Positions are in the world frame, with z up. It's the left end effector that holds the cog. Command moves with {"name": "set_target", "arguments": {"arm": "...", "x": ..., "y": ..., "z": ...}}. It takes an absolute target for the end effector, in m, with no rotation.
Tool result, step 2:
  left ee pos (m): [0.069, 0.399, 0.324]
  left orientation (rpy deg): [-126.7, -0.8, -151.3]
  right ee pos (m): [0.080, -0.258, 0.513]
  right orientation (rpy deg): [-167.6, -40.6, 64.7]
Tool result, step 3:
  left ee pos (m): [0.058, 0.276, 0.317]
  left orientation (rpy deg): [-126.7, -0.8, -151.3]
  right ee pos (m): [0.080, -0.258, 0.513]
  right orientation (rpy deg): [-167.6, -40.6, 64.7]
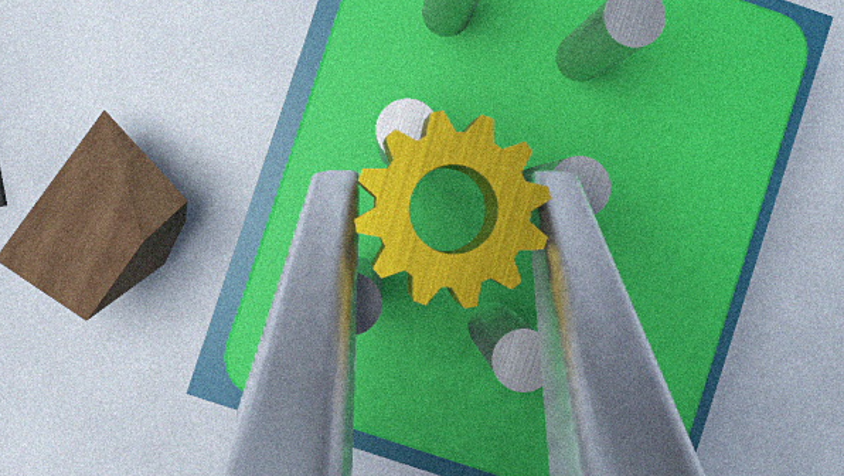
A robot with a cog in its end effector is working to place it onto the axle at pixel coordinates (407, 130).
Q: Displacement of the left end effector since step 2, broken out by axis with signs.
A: [-0.011, -0.123, -0.007]
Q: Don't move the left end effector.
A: {"name": "set_target", "arguments": {"arm": "left", "x": 0.058, "y": 0.276, "z": 0.317}}
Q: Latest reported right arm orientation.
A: [-167.6, -40.6, 64.7]
